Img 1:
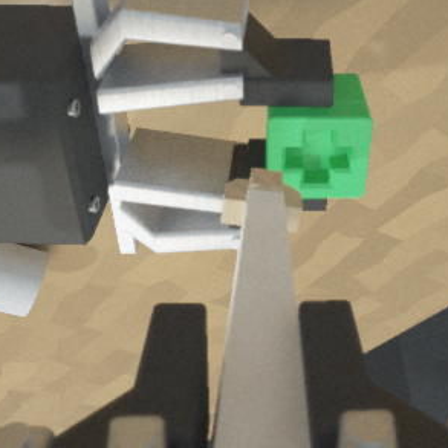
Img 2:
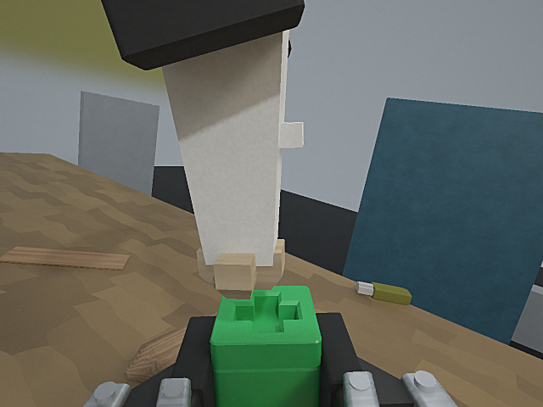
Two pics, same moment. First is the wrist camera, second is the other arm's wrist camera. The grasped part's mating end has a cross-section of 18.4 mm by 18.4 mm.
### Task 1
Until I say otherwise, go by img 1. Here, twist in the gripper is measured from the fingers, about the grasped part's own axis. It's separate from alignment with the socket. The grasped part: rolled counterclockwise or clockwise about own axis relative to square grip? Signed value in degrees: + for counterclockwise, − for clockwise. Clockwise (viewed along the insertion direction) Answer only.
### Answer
-8.2
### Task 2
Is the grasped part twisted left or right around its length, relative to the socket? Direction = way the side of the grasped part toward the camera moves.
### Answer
right
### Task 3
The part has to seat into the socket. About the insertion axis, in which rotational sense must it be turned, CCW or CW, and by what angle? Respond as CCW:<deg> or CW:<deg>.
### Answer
CCW:8.2
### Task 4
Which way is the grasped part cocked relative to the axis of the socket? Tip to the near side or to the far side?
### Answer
far side
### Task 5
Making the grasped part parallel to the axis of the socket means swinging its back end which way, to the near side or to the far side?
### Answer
far side
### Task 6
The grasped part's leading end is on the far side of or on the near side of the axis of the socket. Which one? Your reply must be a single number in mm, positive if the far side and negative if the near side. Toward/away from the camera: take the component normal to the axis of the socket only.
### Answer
-6.0
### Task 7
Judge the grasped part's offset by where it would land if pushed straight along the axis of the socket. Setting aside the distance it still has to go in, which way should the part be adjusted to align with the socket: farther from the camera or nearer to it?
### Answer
Farther
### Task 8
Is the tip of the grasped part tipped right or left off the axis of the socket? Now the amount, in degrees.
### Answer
1.4° right
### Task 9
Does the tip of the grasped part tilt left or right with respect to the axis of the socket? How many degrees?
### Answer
1.4° right
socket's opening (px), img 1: [318, 160]
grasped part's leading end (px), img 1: [262, 189]
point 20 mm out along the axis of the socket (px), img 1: [325, 210]
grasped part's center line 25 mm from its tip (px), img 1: [259, 266]
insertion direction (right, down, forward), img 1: [-0.02, -0.50, 0.86]
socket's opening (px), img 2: [266, 310]
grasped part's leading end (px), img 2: [244, 283]
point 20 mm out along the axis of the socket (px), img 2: [264, 246]
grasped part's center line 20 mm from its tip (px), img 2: [238, 200]
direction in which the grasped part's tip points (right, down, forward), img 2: [0.04, 0.96, 0.28]
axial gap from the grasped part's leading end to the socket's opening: 17.5 mm
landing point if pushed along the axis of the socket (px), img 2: [247, 347]
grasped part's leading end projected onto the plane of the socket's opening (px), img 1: [261, 147]
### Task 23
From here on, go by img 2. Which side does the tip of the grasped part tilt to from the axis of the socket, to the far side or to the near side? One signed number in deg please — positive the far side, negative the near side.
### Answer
1.5
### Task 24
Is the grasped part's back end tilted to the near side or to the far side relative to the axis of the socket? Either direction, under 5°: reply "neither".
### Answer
neither
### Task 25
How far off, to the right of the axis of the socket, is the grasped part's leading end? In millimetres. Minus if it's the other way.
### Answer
-5.3
